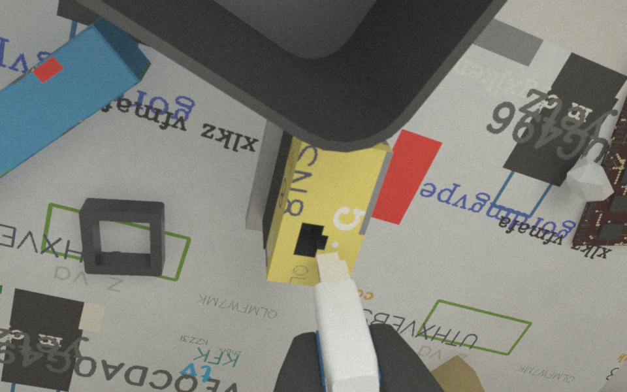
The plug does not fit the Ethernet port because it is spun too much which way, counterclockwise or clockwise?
counterclockwise

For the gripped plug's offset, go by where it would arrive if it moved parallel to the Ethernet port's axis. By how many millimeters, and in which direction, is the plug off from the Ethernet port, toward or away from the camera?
9 mm away from the camera

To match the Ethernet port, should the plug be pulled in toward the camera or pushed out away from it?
Pulled in

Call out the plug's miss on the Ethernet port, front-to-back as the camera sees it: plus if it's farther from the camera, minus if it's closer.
+9 mm

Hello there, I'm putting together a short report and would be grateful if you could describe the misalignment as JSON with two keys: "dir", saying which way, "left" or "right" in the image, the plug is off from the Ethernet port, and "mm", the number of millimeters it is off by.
{"dir": "right", "mm": 4}
